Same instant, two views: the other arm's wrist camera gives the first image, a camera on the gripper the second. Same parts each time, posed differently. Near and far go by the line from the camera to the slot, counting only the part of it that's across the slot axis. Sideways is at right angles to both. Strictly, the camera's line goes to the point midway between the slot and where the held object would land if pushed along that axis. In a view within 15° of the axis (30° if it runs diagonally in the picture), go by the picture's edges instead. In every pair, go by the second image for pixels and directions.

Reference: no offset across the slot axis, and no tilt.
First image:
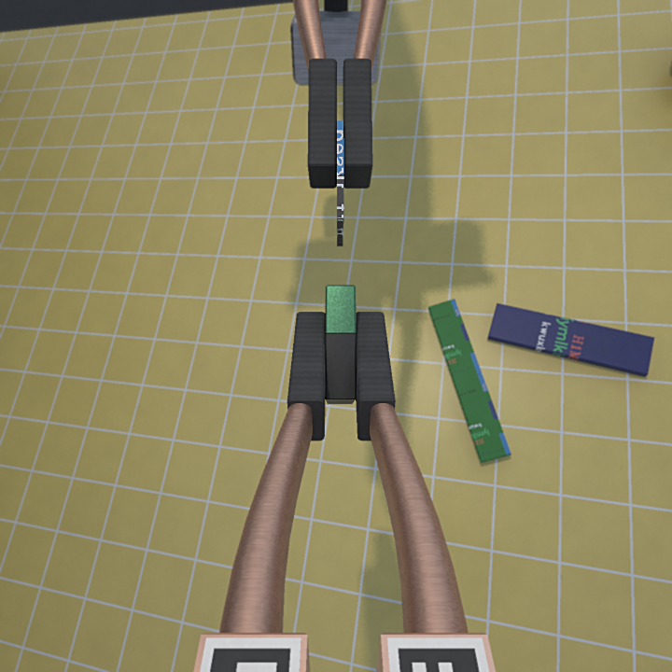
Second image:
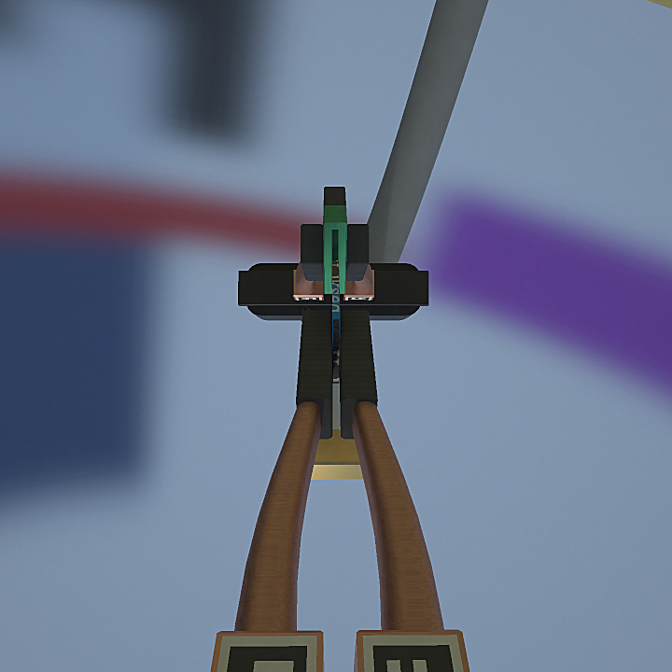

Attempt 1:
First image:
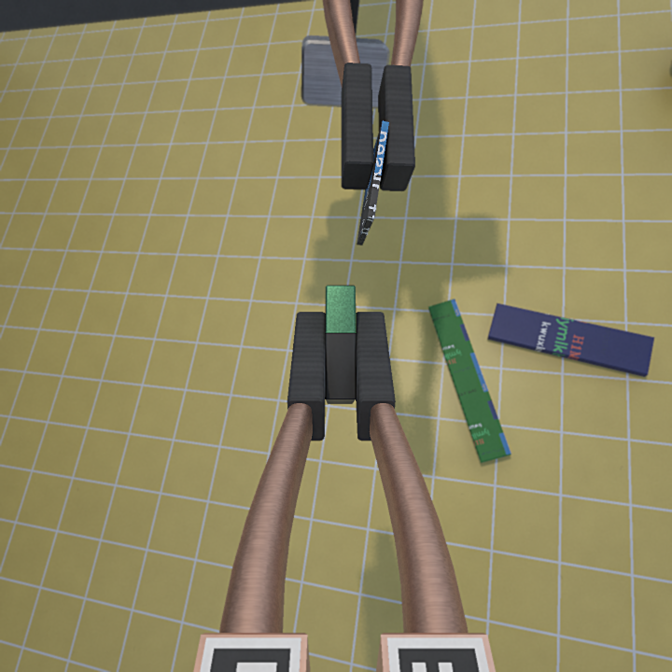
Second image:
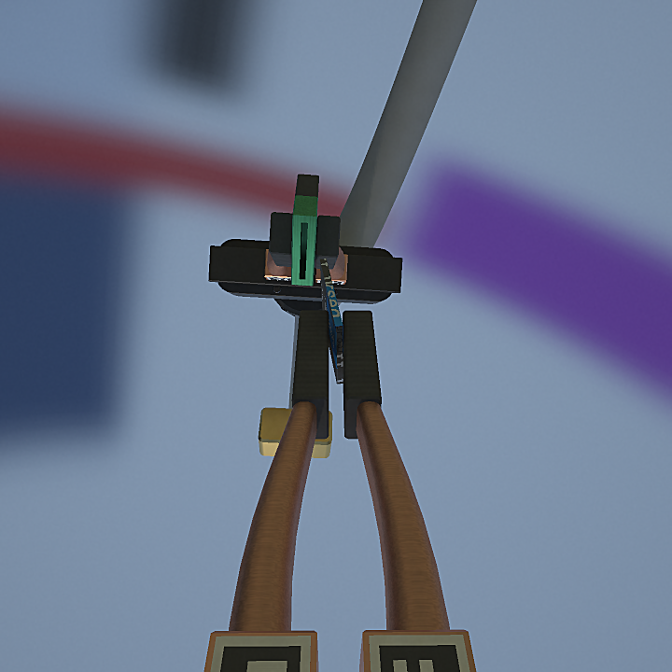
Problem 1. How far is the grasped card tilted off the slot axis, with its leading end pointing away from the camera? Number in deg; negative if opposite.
0
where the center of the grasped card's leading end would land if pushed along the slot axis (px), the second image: [325, 252]
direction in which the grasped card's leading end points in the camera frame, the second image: [-0.15, -0.68, 0.72]

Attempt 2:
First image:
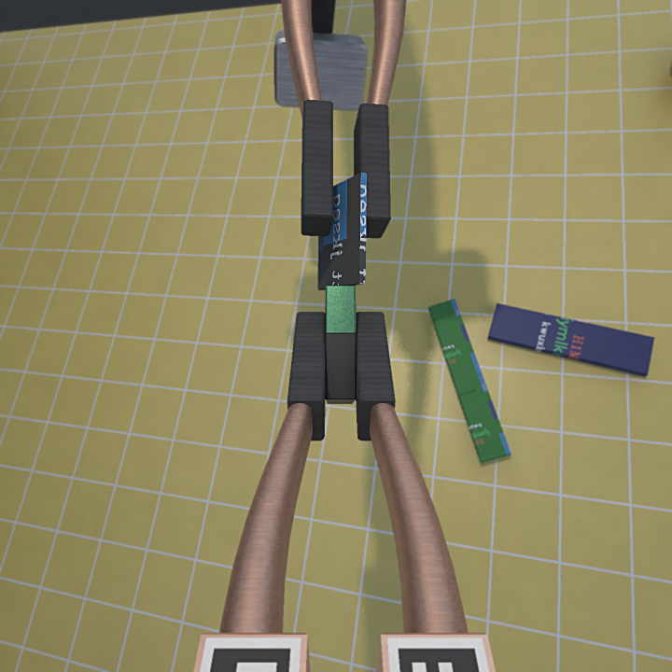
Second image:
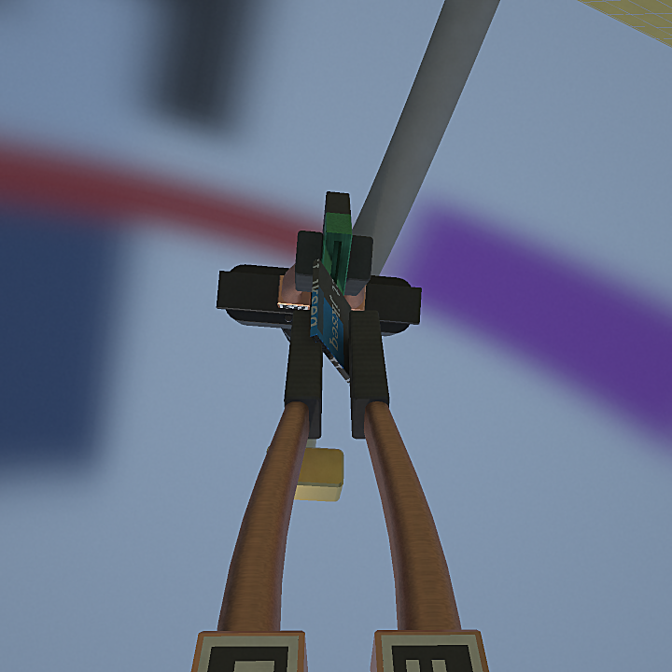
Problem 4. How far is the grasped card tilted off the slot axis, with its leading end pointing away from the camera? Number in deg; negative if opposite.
-10
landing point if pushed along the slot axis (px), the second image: [333, 280]
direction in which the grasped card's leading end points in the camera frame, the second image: [0.00, -0.74, 0.67]

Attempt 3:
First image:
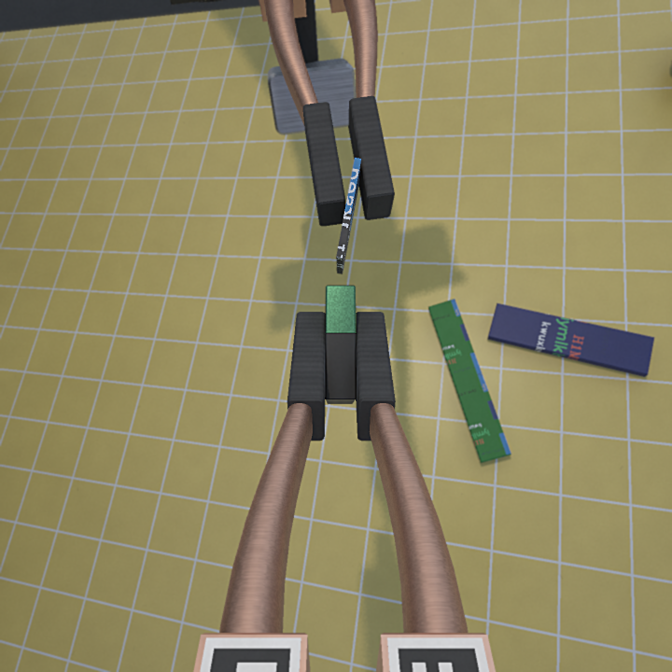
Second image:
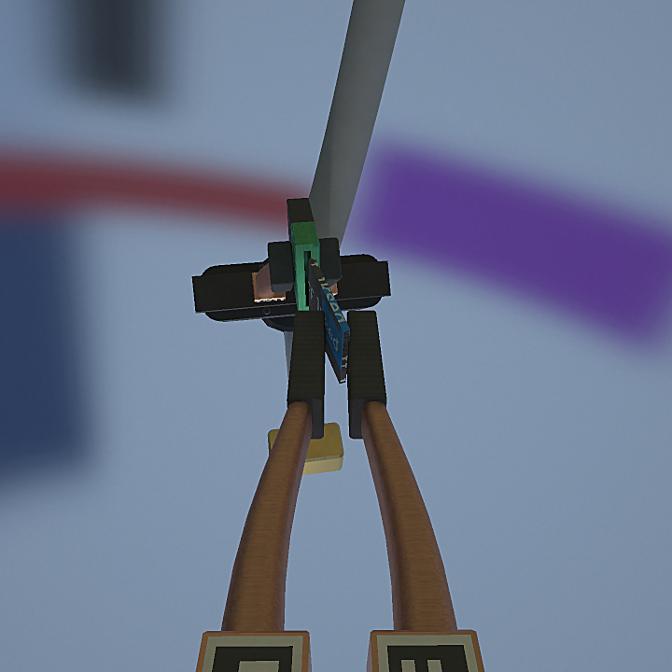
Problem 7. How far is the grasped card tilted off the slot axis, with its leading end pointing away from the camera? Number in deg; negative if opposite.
-7
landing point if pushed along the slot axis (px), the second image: [307, 265]
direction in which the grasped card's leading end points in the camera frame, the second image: [-0.33, -0.71, 0.62]

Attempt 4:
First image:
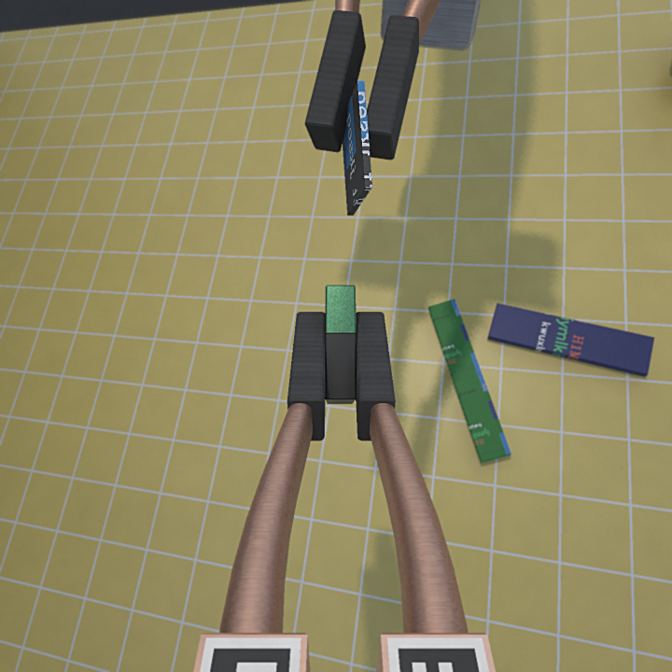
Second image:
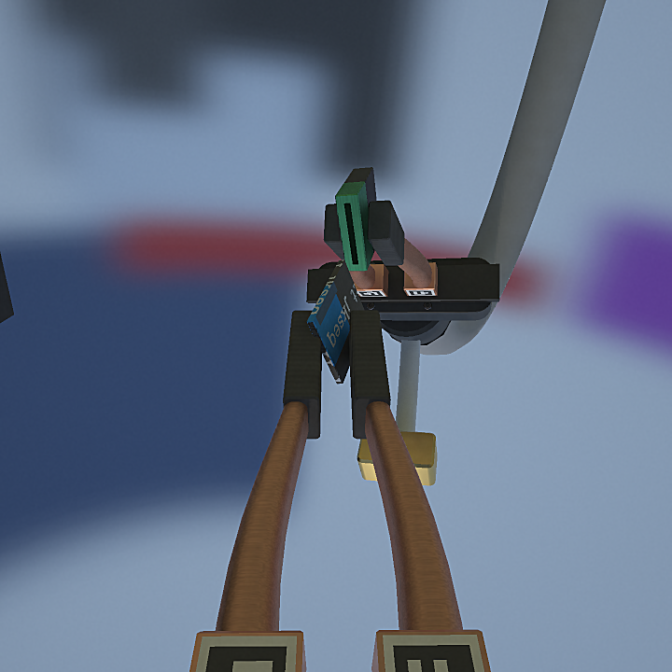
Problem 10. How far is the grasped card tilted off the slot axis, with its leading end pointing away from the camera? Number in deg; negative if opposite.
-7
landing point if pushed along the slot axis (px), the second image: [369, 253]
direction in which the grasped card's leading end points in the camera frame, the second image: [0.28, -0.64, 0.72]
